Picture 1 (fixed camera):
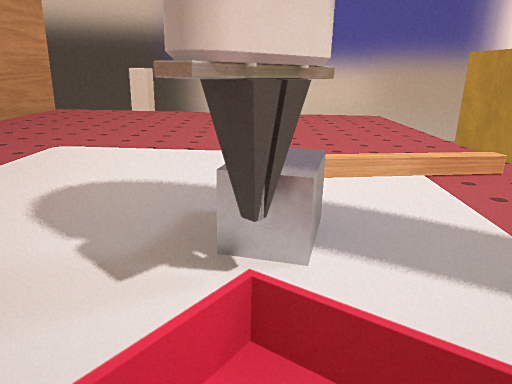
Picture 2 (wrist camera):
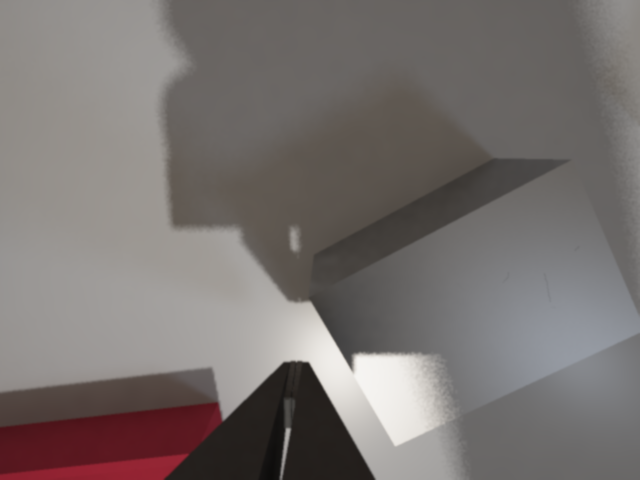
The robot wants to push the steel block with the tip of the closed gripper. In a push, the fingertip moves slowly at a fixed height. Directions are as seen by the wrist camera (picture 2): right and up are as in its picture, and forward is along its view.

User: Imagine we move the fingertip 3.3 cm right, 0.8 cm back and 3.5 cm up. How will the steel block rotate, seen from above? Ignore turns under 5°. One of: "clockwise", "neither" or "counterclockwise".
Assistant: clockwise

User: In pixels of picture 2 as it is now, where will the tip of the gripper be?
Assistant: (400, 269)

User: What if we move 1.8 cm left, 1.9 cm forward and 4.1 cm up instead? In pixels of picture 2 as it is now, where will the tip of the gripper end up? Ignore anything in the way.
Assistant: (252, 248)

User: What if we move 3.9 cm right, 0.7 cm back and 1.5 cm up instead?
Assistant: (418, 331)

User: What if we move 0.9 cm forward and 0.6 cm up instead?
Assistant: (298, 348)

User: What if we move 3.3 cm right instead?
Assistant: (395, 373)

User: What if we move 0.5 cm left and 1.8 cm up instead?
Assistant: (281, 317)
